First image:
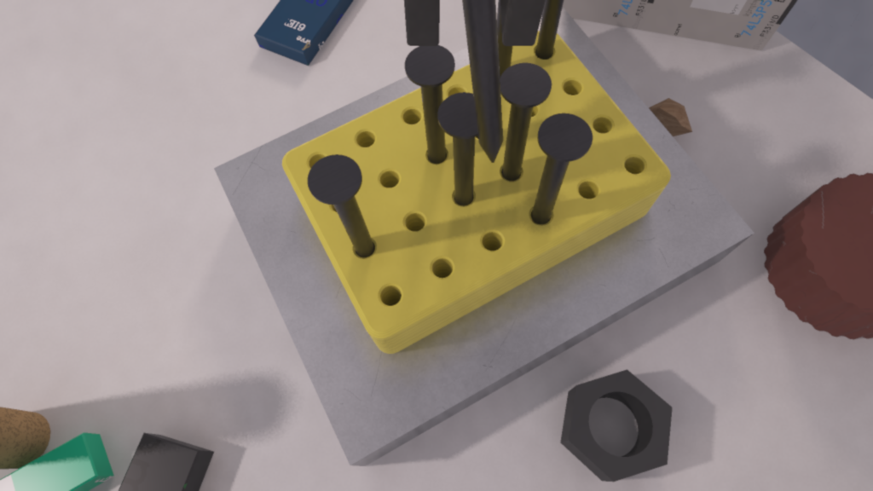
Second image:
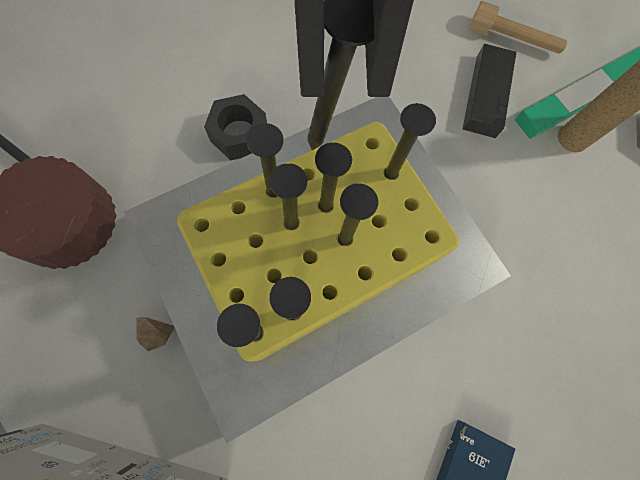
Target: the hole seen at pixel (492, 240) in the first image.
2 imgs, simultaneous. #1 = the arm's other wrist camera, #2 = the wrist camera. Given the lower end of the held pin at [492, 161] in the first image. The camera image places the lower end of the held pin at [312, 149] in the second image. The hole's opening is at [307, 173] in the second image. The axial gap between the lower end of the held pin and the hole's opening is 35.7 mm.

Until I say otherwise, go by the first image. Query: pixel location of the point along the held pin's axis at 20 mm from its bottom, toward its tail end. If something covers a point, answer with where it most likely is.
[488, 109]

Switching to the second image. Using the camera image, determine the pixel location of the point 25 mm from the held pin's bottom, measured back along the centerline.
[322, 116]

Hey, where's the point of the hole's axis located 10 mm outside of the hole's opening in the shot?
[307, 164]

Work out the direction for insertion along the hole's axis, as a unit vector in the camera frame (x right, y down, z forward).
[-0.05, 0.28, 0.96]

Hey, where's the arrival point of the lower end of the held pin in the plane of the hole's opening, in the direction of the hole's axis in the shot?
[310, 188]

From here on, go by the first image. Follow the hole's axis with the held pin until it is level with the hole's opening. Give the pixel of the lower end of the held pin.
[487, 219]

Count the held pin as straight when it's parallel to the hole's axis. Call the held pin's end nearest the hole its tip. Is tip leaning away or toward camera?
toward

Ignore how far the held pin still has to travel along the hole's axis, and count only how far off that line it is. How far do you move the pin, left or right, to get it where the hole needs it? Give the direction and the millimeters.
2 mm right

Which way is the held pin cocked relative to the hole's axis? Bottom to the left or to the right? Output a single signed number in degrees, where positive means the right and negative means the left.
+6

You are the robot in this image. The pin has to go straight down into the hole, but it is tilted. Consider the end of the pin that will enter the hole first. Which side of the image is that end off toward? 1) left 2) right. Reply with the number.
2

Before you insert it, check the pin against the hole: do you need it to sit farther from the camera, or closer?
Closer
